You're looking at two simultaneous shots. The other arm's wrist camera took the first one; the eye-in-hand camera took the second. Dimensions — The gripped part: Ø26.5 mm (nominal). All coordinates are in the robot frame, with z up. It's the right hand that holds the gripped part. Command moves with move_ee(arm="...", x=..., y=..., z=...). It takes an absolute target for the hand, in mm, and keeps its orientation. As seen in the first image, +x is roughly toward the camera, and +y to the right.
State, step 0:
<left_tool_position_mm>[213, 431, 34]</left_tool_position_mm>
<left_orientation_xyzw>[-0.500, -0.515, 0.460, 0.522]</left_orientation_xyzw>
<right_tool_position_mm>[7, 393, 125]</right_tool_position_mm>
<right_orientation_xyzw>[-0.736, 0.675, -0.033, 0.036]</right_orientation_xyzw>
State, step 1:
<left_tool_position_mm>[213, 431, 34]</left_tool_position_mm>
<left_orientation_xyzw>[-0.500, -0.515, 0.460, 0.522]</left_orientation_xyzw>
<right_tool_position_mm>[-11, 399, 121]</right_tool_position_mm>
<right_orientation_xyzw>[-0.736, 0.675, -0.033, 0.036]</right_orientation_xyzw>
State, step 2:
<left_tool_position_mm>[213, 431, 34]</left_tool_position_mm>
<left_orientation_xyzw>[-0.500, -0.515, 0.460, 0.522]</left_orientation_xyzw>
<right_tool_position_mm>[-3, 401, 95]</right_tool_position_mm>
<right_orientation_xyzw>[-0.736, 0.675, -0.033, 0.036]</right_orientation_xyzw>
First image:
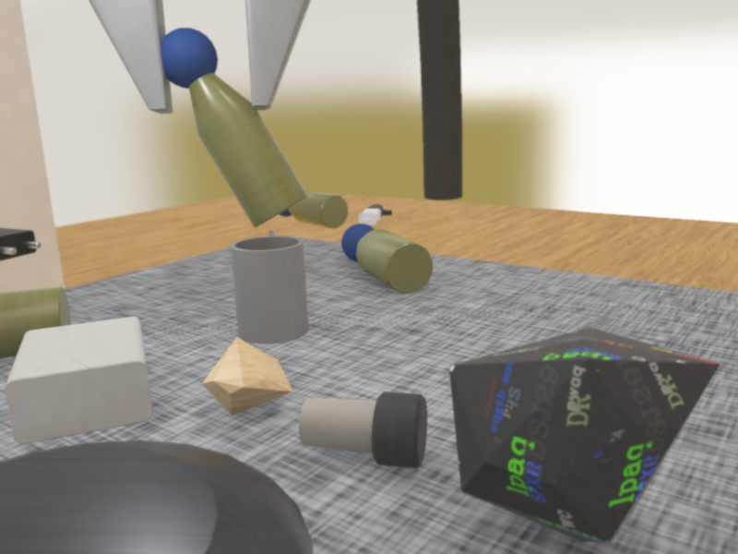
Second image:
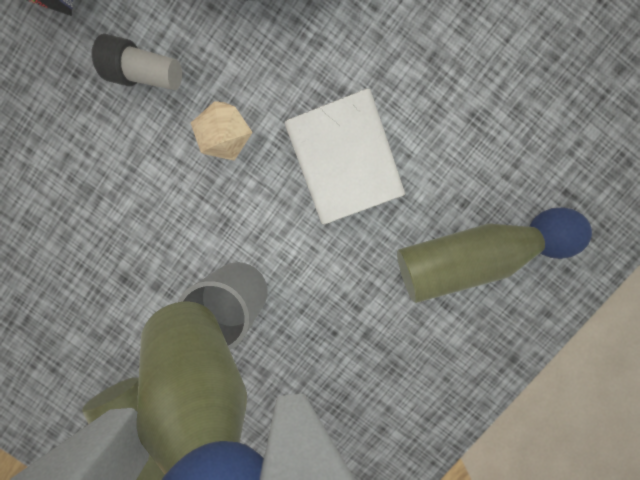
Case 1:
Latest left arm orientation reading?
[-0.500, -0.515, 0.460, 0.522]
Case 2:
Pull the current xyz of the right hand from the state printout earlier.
[-3, 401, 95]
